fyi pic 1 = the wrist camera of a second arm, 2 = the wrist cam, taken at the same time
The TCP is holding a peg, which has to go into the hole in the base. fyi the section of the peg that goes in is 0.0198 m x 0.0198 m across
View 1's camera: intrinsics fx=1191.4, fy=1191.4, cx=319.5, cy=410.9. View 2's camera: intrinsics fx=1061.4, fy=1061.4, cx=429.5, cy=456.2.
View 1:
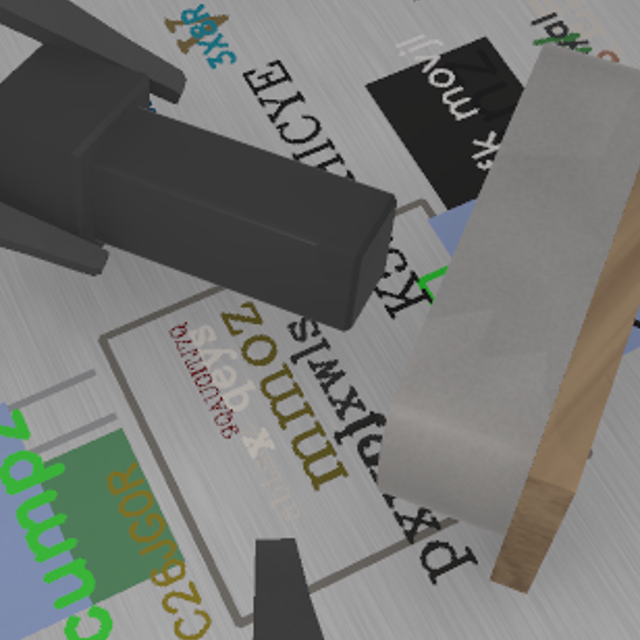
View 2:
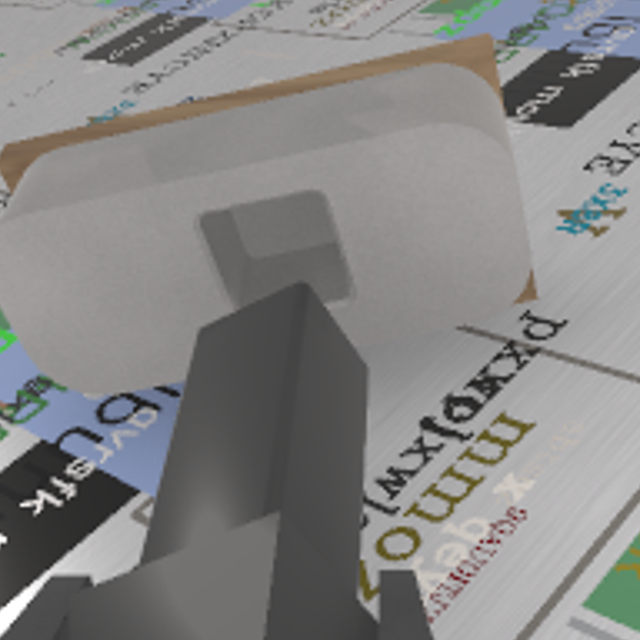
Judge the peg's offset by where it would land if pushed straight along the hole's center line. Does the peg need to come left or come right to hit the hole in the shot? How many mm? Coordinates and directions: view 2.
Left, 2.9 mm
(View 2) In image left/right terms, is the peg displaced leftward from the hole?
No
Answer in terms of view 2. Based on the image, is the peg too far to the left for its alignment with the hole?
No
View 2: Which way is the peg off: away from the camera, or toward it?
away
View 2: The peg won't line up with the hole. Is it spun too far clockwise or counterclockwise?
It's spun 15° too far counterclockwise.
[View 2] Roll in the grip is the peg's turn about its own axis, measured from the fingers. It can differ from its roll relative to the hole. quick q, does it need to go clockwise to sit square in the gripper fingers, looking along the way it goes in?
yes
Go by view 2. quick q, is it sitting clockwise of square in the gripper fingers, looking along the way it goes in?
no
